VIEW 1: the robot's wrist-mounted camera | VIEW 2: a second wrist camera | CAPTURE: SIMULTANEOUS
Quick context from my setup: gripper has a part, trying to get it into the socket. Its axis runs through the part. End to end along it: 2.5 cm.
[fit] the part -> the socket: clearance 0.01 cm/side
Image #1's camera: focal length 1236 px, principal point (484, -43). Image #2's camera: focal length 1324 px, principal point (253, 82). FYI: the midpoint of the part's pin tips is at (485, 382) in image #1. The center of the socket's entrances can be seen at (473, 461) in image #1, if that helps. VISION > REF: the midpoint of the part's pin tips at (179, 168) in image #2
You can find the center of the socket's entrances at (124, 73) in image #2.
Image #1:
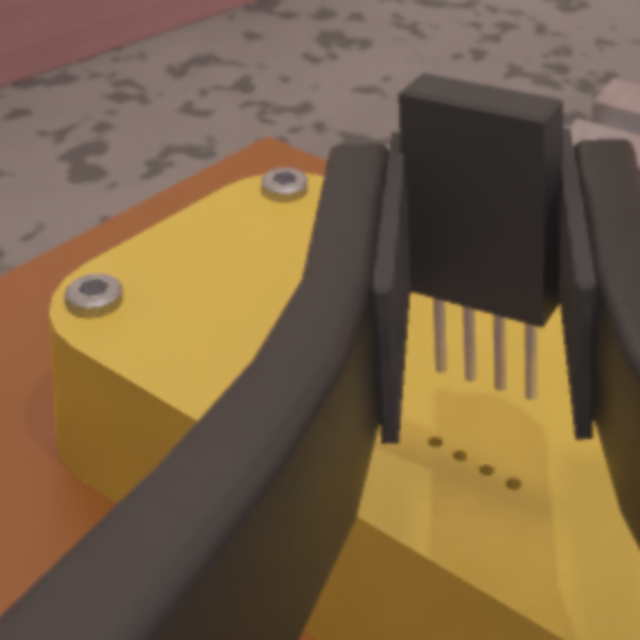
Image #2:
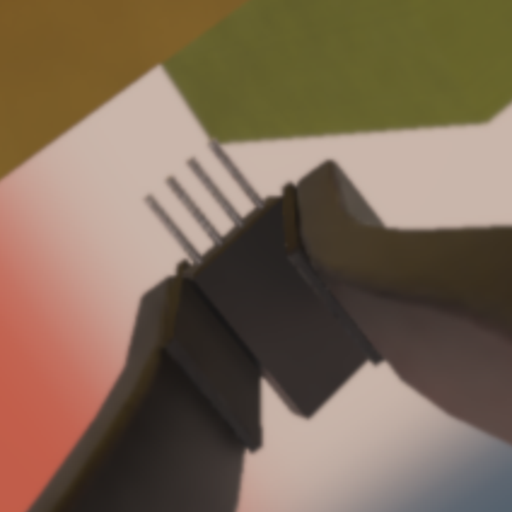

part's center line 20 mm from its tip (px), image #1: (480, 151)
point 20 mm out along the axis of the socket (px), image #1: (491, 249)
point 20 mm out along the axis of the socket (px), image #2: (244, 255)
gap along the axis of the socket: 9.6 mm
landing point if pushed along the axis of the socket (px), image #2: (119, 79)
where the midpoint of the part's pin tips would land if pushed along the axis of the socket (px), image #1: (476, 481)
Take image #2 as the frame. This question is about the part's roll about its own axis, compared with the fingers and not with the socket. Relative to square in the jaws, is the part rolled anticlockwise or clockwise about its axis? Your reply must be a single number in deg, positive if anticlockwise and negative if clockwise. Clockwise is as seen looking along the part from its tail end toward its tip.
-26
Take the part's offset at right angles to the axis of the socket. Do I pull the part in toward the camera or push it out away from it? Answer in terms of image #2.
Push it out away from the camera, 2.1 mm.
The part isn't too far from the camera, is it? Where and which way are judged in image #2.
No, it isn't.
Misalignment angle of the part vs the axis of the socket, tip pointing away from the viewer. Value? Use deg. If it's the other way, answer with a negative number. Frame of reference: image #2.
1
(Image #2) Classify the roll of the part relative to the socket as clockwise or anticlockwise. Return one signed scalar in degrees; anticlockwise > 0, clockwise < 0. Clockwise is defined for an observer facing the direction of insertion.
8
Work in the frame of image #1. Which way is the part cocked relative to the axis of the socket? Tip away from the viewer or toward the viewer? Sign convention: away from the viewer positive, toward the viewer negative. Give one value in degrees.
0
